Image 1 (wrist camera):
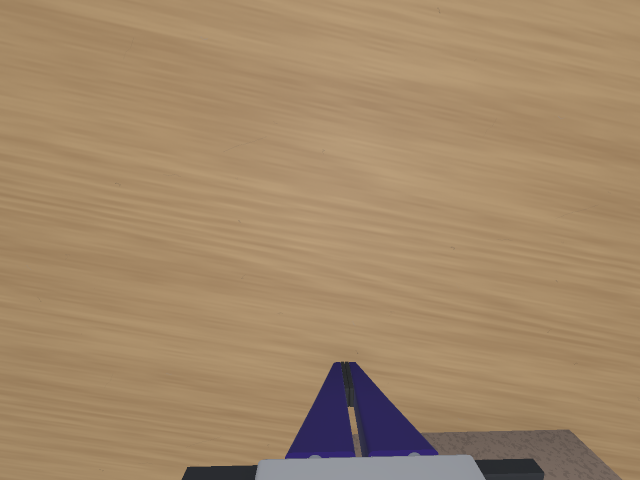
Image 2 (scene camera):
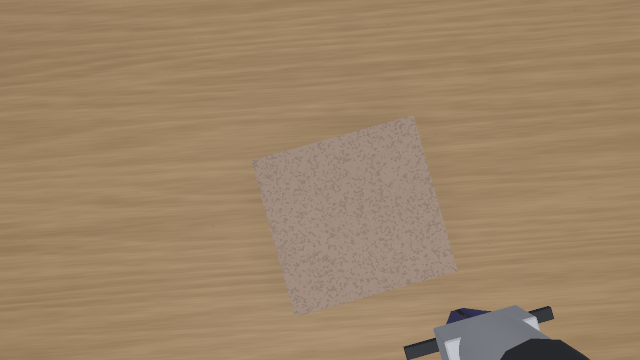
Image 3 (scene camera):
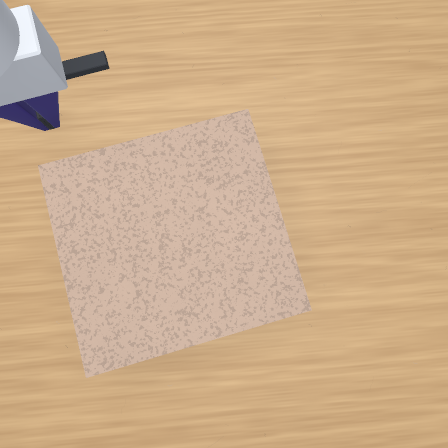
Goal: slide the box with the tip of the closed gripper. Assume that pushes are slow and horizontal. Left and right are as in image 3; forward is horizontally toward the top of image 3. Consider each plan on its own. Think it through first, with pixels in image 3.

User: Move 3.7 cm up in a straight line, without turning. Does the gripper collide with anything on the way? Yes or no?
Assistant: Path of the gripper's tip: (51, 123) to (28, 101)
Height above the table: 0.5 cm to 4.2 cm
Nothing is in the way.
Answer: No

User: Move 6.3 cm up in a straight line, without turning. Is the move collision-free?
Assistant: Path of the gripper's tip: (51, 123) to (9, 83)
Height above the table: 0.5 cm to 6.8 cm
Nothing is in the way.
Answer: Yes.
